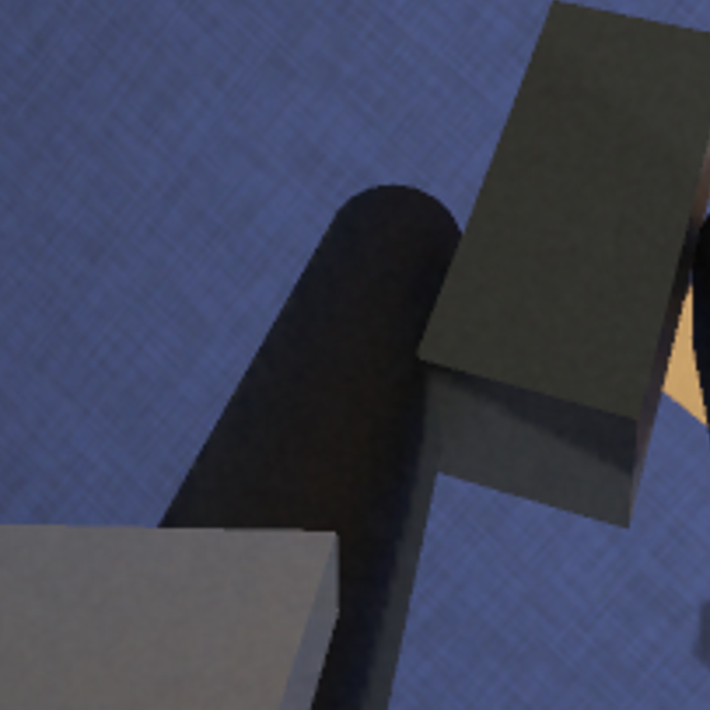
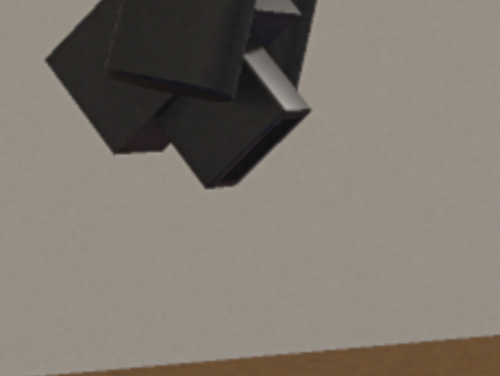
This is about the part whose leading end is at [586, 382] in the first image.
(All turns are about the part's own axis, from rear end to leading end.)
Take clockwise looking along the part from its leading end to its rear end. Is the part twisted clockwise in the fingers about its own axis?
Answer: No
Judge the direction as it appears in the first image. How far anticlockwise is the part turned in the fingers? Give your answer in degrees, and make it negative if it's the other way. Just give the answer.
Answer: -15
